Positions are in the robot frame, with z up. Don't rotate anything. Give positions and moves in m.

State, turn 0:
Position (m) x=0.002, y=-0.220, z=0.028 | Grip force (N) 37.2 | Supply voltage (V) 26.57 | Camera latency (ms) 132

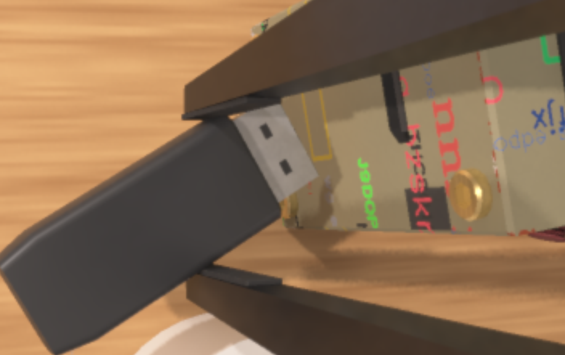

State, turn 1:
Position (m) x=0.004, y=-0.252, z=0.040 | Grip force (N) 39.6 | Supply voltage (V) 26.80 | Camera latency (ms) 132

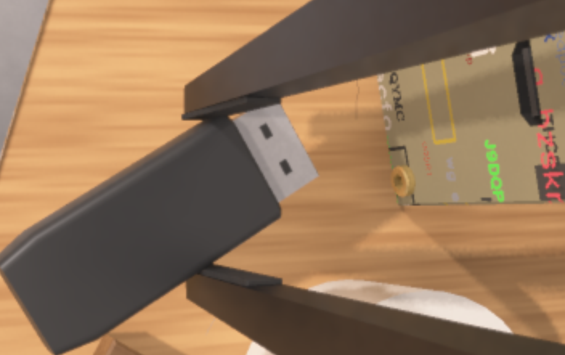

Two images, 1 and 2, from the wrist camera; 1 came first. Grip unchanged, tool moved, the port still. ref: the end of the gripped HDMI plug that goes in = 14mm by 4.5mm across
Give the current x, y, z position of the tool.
x=0.004, y=-0.252, z=0.040
